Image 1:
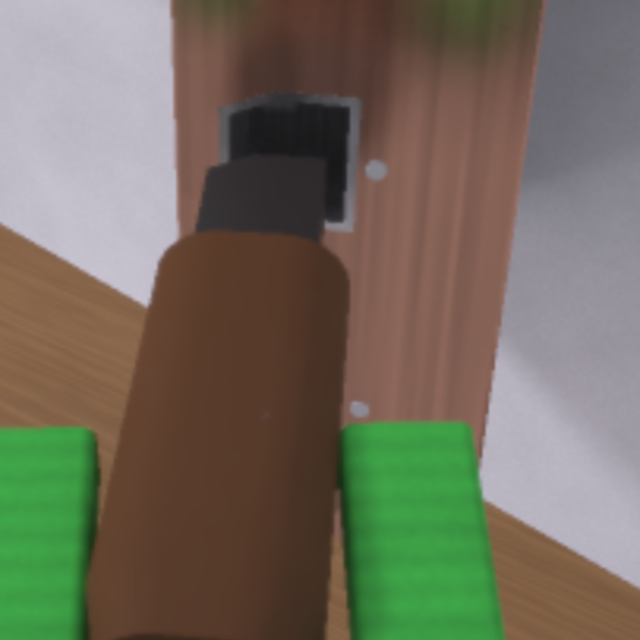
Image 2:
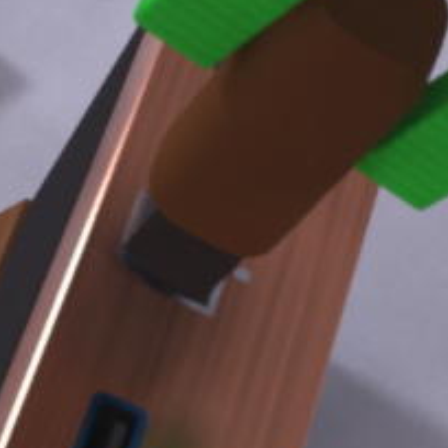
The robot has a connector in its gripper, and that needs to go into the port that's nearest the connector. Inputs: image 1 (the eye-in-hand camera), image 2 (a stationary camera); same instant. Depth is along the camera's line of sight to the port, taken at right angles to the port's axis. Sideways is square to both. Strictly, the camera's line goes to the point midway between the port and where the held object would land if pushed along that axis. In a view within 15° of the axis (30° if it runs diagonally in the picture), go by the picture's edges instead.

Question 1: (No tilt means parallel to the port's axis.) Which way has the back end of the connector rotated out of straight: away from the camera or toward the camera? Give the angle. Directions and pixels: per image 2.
Toward the camera, 3°
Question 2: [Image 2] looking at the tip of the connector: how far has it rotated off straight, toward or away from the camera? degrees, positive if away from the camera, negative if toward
+3°
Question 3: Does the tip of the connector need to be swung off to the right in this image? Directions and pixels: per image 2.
Yes.
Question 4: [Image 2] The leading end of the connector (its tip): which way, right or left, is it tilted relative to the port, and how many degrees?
Left, 4°
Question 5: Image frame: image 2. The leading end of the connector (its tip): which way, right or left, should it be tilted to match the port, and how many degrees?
Right, 4°
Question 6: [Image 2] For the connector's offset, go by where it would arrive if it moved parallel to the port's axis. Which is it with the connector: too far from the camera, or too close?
Too close to the camera, 2.9 mm.
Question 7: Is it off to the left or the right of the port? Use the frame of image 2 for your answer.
left
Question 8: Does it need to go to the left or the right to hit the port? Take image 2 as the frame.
right
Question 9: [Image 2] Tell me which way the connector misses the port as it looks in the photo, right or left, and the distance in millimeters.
Left, 0.8 millimeters
